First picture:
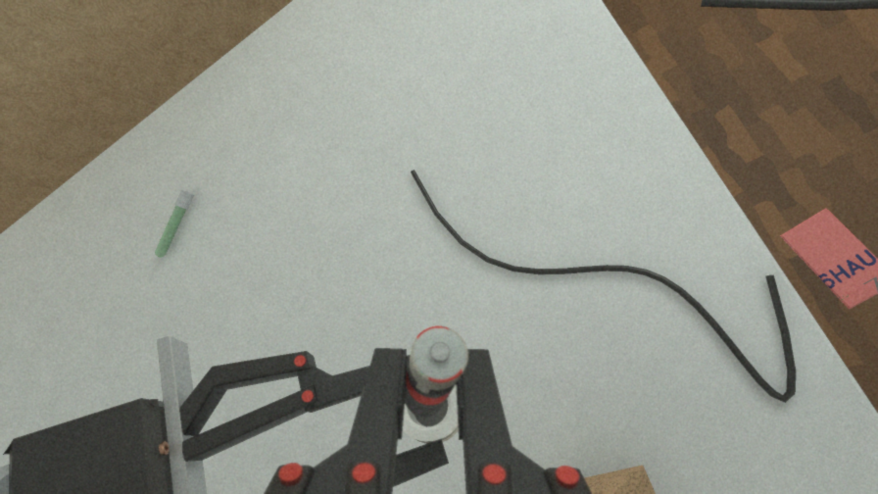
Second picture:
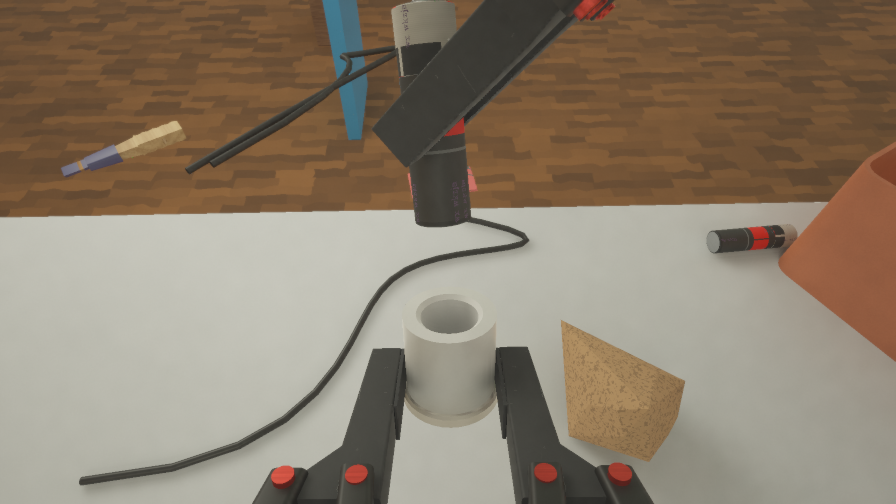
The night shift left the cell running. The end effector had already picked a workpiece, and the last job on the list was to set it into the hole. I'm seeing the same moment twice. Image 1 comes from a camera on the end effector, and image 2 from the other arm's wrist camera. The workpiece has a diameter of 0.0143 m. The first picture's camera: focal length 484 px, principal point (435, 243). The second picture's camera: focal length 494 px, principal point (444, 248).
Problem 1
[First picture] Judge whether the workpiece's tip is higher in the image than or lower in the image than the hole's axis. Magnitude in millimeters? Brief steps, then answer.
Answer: Tip at (424, 395), hole at (427, 404)
Gap along the axis ≈ 27.4 mm
Pushed straight in, it lands at (430, 400)
Its miss has a component of 4.4 px toward the top of the picture
Scale that way ≈ 2.7 px/mm
Offset = 4.4 / 2.7 = 1.6 mm
So: higher, 1.6 mm
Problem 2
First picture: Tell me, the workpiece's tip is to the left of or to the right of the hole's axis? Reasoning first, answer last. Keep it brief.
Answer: Tip at (424, 395), hole at (427, 404)
Gap along the axis ≈ 27.4 mm
Pushed straight in, it lands at (430, 400)
Its miss has a component of 3.6 px right
Scale that way ≈ 2.56 px/mm
Offset = 3.6 / 2.56 = 1.4 mm
So: right
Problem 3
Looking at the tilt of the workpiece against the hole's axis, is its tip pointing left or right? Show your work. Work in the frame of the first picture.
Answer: Tip at (424, 395)
50 mm back along its center line: (439, 353)
If it were straight, that would be at (406, 379)
The difference has a component of 32.4 px right
At about 4.08 px/mm, that's 32.4 / 4.08 = 7.9 mm
Its tail end leans asin(7.9 / 50) = 9° that way, so its tip points left
So: left
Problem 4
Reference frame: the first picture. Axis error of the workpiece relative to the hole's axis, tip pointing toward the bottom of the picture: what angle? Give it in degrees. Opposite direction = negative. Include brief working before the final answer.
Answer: Tip at (424, 395)
50 mm back along its center line: (439, 353)
If it were straight, that would be at (406, 379)
The difference has a component of 27.2 px toward the top of the picture
At about 4.19 px/mm, that's 27.2 / 4.19 = 6.5 mm
Its tail end leans asin(6.5 / 50) = 7° that way, so its tip points toward the bottom of the picture
So: 7
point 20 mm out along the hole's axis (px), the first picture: (422, 401)
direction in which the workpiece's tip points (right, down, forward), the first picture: [-0.09, 0.48, 0.87]
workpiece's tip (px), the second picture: (443, 220)
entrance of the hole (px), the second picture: (449, 312)
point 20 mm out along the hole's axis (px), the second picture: (448, 249)
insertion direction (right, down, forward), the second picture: [0.02, 0.88, 0.48]
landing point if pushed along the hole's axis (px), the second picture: (445, 308)
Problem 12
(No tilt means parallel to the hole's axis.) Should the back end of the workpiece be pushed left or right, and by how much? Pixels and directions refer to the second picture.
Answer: Right, 4°
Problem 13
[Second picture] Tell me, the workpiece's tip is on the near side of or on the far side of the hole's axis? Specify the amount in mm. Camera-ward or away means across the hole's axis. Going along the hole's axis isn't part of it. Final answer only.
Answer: far side, 1.8 mm
